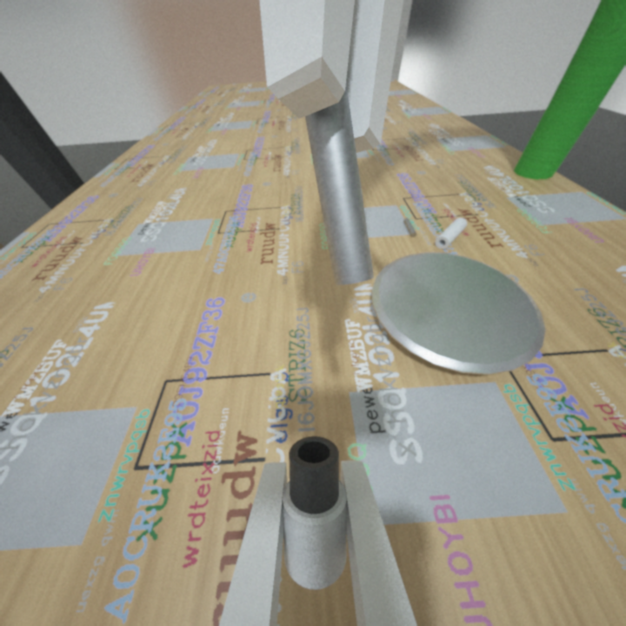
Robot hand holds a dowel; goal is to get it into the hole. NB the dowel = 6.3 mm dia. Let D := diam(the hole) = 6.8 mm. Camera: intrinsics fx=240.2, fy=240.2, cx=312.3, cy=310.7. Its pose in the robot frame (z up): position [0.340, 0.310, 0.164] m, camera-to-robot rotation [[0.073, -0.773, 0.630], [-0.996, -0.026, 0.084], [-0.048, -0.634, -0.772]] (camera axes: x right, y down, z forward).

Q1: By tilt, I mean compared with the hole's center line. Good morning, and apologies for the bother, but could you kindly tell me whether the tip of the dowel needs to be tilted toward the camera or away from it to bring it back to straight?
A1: Toward

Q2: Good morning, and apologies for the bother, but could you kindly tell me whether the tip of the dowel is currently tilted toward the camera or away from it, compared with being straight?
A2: Away

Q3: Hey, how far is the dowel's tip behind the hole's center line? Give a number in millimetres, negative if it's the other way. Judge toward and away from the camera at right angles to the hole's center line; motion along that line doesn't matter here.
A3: -7.3

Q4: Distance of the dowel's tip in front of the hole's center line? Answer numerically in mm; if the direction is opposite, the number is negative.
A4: 7.3

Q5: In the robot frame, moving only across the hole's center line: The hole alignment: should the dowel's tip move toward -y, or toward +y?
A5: +y

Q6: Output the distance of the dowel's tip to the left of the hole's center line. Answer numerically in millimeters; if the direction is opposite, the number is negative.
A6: -7.4

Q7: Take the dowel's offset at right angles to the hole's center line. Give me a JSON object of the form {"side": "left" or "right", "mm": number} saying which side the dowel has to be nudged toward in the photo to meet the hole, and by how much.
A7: {"side": "left", "mm": 7.4}

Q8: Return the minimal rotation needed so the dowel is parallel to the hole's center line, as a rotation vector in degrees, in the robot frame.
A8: [7, 8, -7]

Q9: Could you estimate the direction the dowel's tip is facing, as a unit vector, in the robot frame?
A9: [-0.58, -0.20, -0.79]

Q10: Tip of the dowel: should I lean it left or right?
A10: Left.

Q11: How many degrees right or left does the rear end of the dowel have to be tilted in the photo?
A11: 10° right.
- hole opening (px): x=313, y=450
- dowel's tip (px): x=354, y=280
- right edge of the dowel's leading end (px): x=373, y=276
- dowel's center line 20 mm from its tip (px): x=331, y=142
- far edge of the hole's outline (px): x=314, y=440
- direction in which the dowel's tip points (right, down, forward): [0.20, 0.96, 0.22]
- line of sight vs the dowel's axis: 82 degrees
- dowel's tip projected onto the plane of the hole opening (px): x=353, y=480
